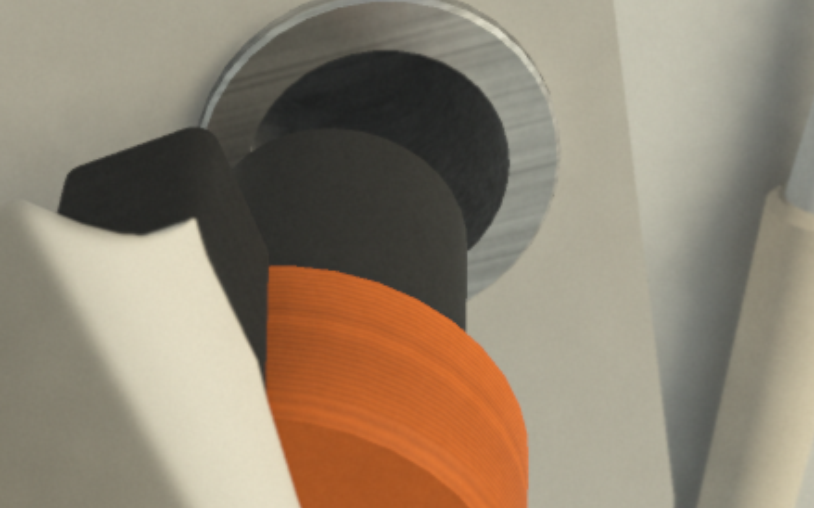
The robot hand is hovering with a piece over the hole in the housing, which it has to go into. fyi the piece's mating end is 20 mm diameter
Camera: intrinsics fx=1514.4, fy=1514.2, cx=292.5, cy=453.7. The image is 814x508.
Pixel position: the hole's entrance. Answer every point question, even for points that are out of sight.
x=378, y=175
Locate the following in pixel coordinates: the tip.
x=336, y=242
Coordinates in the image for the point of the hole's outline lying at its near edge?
x=358, y=52
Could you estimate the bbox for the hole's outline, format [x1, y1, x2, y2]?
[247, 51, 509, 287]
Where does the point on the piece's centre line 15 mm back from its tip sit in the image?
x=313, y=374
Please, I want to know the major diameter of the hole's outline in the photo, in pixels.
264
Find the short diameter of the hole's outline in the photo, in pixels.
235
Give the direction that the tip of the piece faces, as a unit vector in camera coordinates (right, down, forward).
[0.12, -0.68, 0.73]
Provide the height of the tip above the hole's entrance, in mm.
9
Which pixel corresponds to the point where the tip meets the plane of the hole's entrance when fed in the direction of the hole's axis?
x=328, y=183
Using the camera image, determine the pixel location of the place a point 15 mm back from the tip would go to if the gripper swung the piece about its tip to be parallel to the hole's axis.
x=353, y=357
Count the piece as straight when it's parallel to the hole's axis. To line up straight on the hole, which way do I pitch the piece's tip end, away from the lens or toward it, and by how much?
Away from the lens, 4°
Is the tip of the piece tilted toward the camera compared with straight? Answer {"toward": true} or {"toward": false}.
{"toward": true}
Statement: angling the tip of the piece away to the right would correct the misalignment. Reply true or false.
false
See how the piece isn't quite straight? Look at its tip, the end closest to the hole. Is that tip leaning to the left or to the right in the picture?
Right
